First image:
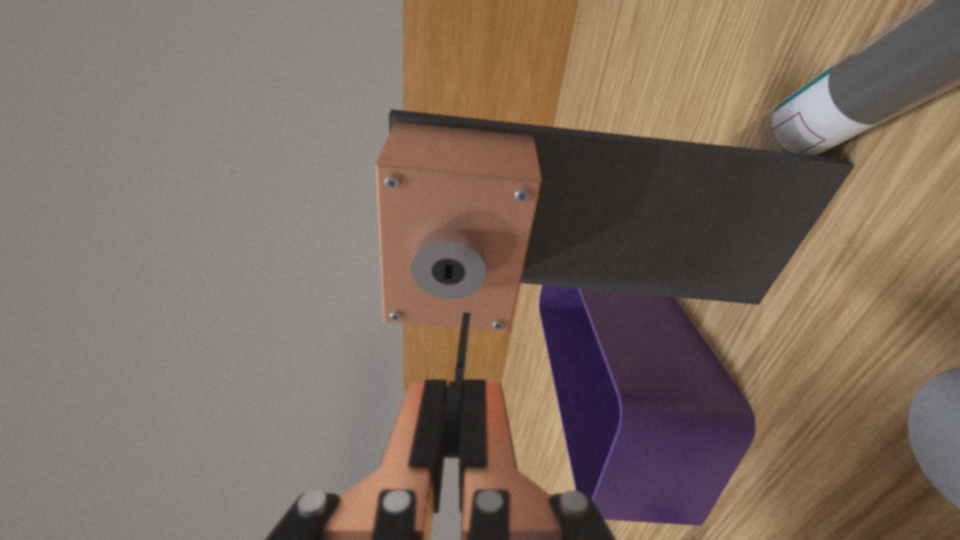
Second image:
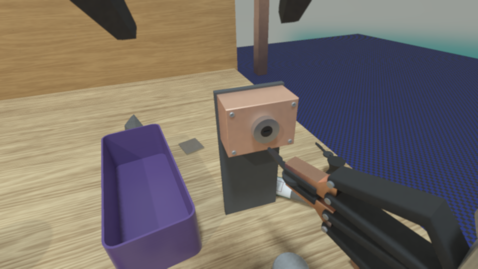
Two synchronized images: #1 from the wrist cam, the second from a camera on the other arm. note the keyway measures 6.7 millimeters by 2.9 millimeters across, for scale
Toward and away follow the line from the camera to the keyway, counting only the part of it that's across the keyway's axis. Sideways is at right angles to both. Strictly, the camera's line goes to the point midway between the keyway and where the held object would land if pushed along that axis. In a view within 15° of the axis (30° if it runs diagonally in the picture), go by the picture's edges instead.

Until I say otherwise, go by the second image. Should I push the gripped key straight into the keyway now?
Not yet. Tilt the gripped key's back end 5° left, pivoting on its leading end. Twist it 6° clockwise, as seen from its back end. Move the gripped key 7.8 mm right and 4.3 mm closer to the camera. Then push it straight in.
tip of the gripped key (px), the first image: [467, 314]
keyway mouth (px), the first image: [448, 272]
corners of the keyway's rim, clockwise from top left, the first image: [445, 264], [453, 265], [451, 279], [444, 278]
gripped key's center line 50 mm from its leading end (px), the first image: [451, 444]
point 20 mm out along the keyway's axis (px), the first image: [443, 310]
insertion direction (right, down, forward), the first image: [0.02, -0.63, 0.78]
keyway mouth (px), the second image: [266, 131]
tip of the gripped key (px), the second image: [268, 148]
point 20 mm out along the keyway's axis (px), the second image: [275, 142]
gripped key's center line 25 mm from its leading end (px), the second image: [282, 163]
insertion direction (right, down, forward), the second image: [-0.29, -0.50, 0.81]
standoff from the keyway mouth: 16.3 mm
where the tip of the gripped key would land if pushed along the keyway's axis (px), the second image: [262, 139]
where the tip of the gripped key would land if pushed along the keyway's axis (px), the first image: [468, 283]
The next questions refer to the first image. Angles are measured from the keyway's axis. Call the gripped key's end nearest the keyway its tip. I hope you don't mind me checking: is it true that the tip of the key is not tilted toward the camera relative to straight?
Yes
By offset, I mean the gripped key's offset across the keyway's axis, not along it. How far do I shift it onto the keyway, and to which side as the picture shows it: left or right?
7.8 mm to the left
